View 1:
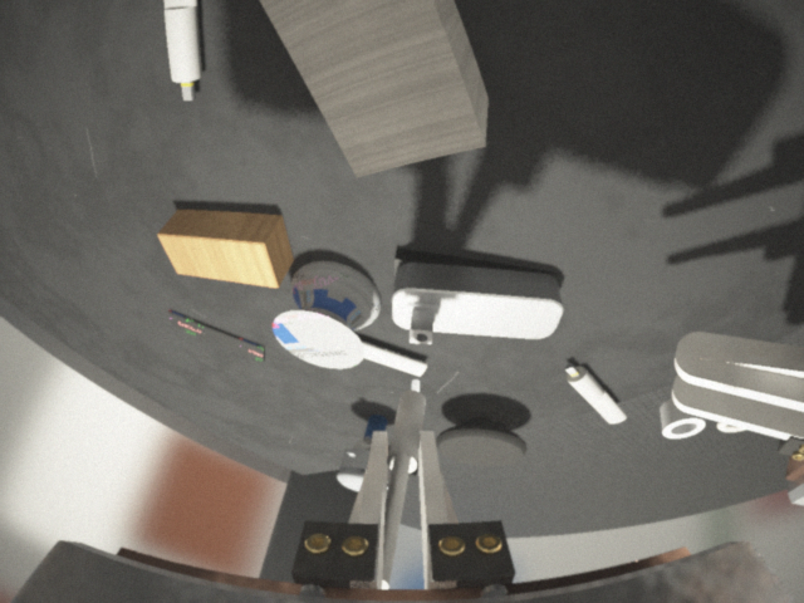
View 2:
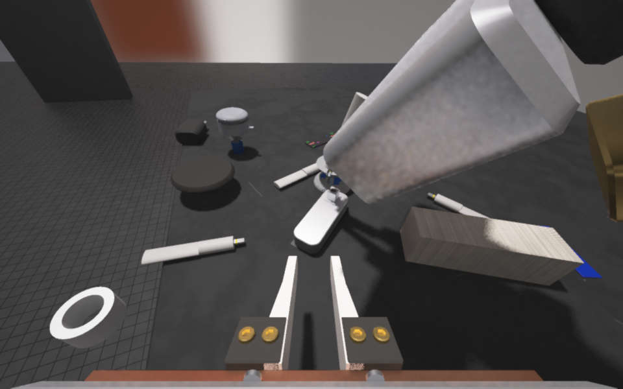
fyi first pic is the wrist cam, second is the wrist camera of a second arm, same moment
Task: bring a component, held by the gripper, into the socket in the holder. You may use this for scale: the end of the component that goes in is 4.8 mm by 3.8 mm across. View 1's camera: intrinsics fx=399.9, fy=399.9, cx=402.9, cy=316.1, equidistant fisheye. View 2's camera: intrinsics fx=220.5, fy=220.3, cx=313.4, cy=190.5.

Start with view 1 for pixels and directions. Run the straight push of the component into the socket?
Not yet. Swing the component's tail end 3° right and 15° to the far side, pivoting on its leading end. Shift the component 7.1 mm to the near side. Then slide it straight in.
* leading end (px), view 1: (415, 383)
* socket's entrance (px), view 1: (420, 337)
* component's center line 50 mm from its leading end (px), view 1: (395, 500)
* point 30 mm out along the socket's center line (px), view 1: (414, 407)
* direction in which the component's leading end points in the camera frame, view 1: [0.15, -0.59, 0.79]
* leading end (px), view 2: (328, 174)
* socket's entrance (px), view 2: (333, 190)
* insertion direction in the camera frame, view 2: [-0.02, 0.71, 0.71]
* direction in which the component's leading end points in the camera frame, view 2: [-0.27, 0.62, 0.74]
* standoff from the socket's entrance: 16.7 mm
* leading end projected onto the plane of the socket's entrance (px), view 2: (327, 187)
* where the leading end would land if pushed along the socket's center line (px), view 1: (419, 347)
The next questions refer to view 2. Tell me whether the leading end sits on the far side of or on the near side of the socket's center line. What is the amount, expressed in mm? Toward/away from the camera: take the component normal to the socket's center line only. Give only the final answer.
far side, 3.3 mm
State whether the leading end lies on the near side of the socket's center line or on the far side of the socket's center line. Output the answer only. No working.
far side
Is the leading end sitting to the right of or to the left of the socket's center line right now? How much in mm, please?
left, 6.3 mm
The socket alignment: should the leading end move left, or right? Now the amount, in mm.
right, 6.3 mm
